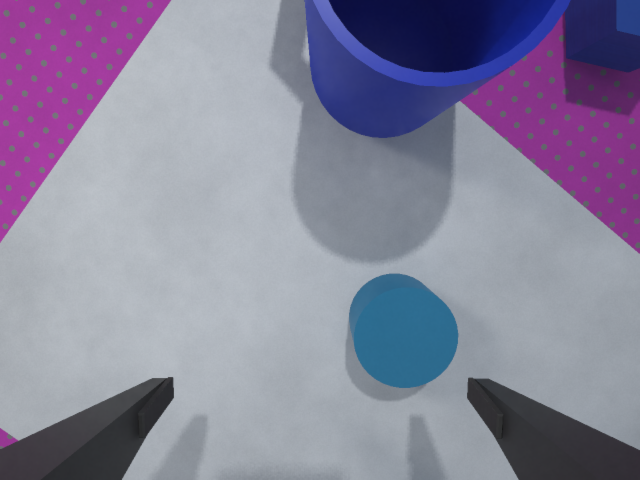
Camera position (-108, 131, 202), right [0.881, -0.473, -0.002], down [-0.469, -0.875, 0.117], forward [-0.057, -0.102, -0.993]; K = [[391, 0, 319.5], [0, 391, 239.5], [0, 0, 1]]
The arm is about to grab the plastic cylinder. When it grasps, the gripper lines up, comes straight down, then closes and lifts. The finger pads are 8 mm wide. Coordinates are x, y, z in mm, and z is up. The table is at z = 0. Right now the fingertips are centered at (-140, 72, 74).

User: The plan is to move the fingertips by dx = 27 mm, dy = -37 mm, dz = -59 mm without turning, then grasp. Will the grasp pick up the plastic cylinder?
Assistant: No
